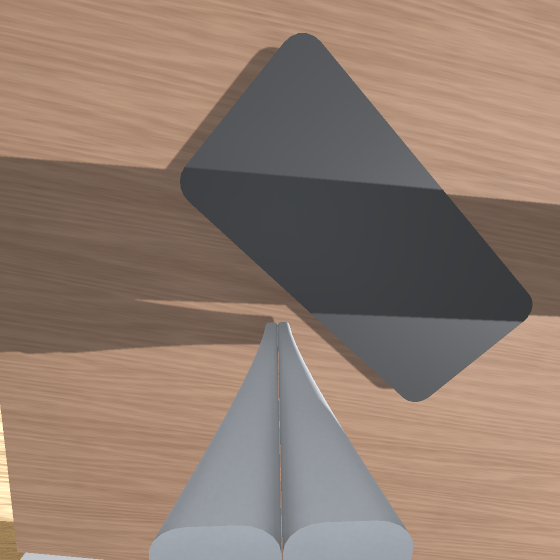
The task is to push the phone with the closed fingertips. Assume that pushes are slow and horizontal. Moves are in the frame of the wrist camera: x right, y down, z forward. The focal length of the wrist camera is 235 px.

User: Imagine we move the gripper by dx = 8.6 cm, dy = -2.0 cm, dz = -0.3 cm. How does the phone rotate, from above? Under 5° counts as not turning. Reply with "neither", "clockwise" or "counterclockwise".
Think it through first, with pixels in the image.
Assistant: The push goes from (277, 335) to (456, 296).
In the image, it goes mostly right.
The center of mass is at (365, 249).
The push's line passes below the center of mass.
Pushing right, below the center of mass, turns it counterclockwise.
Answer: counterclockwise
